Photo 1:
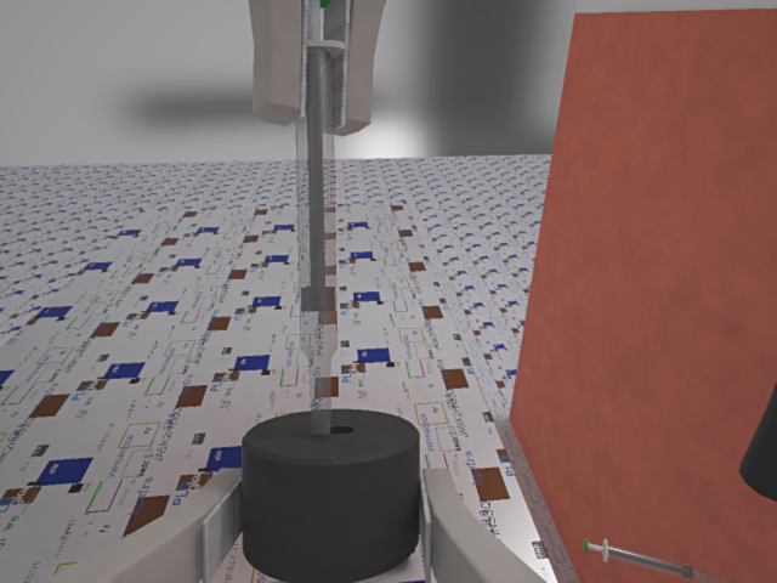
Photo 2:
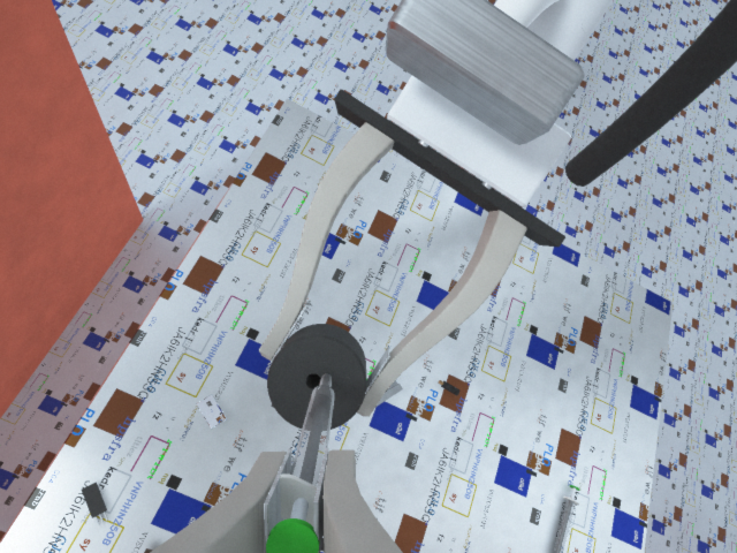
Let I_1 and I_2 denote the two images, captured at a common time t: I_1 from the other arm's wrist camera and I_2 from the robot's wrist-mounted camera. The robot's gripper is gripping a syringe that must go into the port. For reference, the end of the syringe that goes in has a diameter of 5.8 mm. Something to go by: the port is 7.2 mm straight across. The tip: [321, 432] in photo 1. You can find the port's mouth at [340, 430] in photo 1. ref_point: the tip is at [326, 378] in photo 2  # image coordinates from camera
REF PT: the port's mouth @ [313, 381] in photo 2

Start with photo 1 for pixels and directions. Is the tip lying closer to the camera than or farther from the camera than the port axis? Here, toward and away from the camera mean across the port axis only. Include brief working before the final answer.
Photo 1: tip at [321, 432], port at [340, 430]
Photo 2: tip at [326, 378], port at [313, 381]
Let g be the gap along the axis, d the offset away from photo 1's camera, and s the offset to the right in photo 1
s ≈ -4.8 mm
In photo 1 it looks -0.4 mm out along the axis: 0.96 g + 0.28 d + 0.01 s = -0.4
In photo 2 it looks -2.8 mm out along the axis: 0.33 g + 0.94 d - 0.1 s = -2.8
Solving: g = 0.7 mm, d = -3.7 mm
So: Closer
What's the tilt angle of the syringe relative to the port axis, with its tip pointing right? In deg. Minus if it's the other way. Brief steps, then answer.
Tip at [321, 432]
50 mm back along its center line: [316, 231]
If it were straight, that would be at [320, 231]
The difference has a component of 3.8 px left
At about 4.07 px/mm, that's 3.8 / 4.07 = 0.9 mm
Its rear end leans asin(0.9 / 50) = 1° that way, so its tip points right
So: 1
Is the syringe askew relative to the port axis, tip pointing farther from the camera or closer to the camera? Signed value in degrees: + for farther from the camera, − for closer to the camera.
0
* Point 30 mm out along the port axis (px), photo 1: [340, 314]
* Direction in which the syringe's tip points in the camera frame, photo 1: [0.02, 1.00, 0.01]
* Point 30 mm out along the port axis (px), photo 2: [305, 406]
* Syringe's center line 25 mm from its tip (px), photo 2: [322, 399]
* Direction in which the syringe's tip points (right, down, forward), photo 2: [-0.04, -0.11, 0.99]
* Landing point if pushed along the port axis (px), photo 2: [326, 378]
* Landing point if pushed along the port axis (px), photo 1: [321, 435]
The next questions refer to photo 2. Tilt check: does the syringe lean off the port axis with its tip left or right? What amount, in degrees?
1° left
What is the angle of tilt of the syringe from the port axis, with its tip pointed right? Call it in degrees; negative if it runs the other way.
-1
